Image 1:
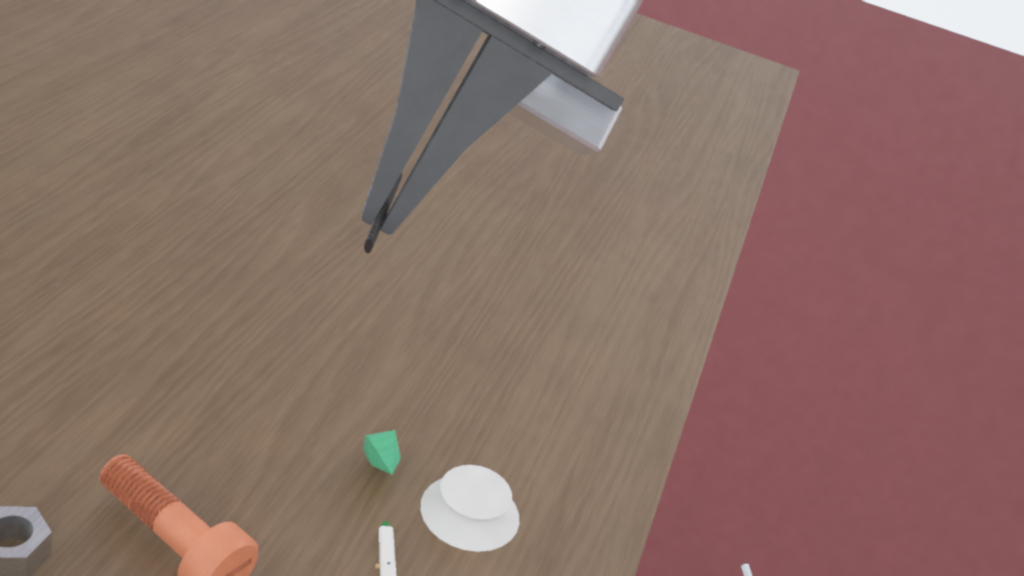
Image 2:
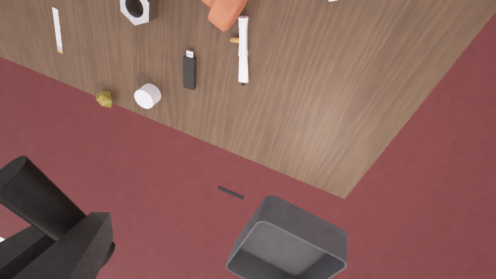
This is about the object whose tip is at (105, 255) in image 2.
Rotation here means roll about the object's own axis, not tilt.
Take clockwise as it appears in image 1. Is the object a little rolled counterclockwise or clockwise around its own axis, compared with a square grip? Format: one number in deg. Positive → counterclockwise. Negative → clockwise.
+18

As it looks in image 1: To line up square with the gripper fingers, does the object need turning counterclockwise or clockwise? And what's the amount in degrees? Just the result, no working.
clockwise, 18 degrees

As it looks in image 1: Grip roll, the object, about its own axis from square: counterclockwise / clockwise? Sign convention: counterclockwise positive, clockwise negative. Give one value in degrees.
+18

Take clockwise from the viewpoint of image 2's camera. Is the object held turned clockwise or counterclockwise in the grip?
clockwise
